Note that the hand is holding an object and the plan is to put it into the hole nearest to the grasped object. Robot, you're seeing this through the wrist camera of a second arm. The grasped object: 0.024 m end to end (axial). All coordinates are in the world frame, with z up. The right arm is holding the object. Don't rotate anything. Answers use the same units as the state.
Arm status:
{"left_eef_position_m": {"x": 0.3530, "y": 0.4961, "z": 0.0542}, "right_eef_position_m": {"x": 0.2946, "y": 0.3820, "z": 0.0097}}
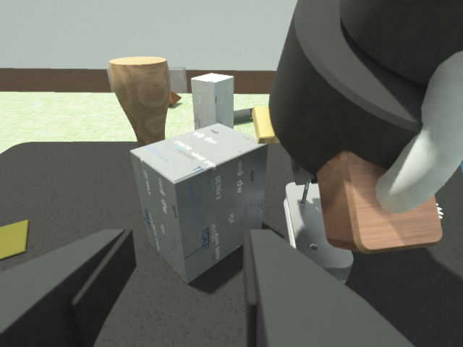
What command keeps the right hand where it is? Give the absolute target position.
{"x": 0.2946, "y": 0.3820, "z": 0.0097}
